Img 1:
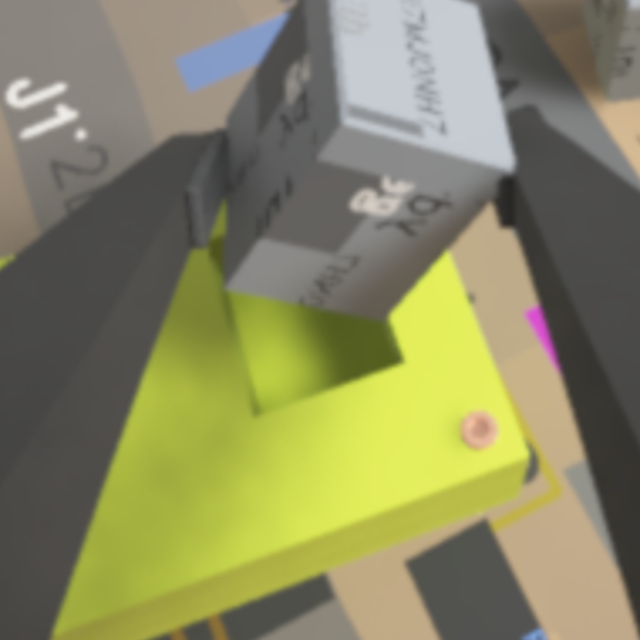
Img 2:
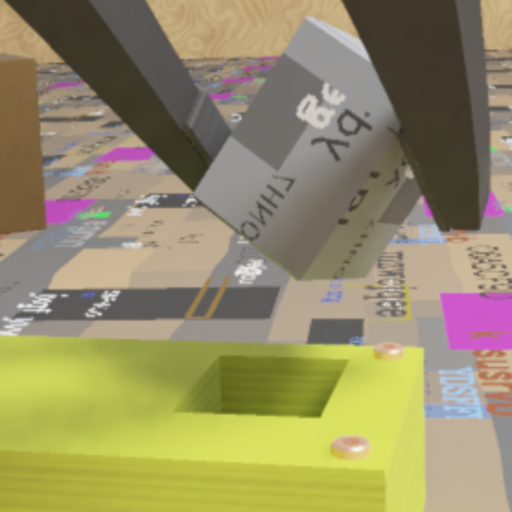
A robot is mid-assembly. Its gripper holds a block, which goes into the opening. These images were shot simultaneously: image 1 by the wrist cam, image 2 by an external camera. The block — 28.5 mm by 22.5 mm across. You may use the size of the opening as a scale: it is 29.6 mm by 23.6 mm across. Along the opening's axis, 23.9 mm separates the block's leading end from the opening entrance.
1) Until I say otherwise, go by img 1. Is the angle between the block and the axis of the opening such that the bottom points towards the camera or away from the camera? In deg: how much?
5° towards

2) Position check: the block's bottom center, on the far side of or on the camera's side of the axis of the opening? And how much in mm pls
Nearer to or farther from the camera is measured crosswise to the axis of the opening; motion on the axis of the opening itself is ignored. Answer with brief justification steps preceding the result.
Img 1: bottom at (300, 219), opening at (301, 299)
Img 2: bottom at (281, 241), opening at (265, 384)
Let g be the gap along the axis, d the offset away from img 1's camera, and s the offset to the right in img 1
s ≈ 3.1 mm
In img 1 it looks 10.3 mm out along the axis: 0.37 g + 0.93 d - 0.02 s = 10.3
In img 2 it looks 22.9 mm out along the axis: 0.95 g + 0.31 d - 0.08 s = 22.9
Solving: g = 23.8 mm, d = 1.7 mm
Answer: 1.7 mm to the far side

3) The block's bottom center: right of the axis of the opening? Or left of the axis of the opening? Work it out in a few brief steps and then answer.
Bottom at (300, 219), opening at (301, 299)
Gap along the axis ≈ 23.9 mm
Pushed straight in, it lands at (318, 283)
Its miss has a component of 20.1 px right
Scale that way ≈ 6.54 px/mm
Offset = 20.1 / 6.54 = 3.1 mm
Answer: Right

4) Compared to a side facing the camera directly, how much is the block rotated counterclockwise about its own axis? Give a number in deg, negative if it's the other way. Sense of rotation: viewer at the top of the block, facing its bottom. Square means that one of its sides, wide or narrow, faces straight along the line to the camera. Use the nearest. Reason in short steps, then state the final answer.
Across its bottom, its midline runs from (227, 202) to (368, 235)
Square to the camera, that would run from (237, 173) to (362, 264)
So it's rolled about 30° counterclockwise
Answer: 30

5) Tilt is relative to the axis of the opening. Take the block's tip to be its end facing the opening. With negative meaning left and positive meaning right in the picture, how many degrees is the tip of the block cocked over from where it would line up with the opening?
-34°

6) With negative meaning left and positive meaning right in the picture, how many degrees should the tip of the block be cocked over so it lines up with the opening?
34°

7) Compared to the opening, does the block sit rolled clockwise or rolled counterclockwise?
Clockwise
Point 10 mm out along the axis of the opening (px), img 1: (294, 275)
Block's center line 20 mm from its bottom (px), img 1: (367, 127)
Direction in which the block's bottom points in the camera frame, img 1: [-0.48, 0.66, 0.58]
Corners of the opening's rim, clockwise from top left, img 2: (219, 355), (349, 359), (320, 418), (171, 412)
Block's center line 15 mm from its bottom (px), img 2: (331, 164)
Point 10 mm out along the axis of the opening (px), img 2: (263, 325)
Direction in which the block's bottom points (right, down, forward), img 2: [-0.53, 0.82, 0.20]
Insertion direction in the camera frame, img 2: [0.04, 0.98, 0.17]
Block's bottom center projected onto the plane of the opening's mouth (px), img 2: (286, 381)

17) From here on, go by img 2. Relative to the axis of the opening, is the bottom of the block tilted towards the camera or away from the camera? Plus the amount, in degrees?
4° away
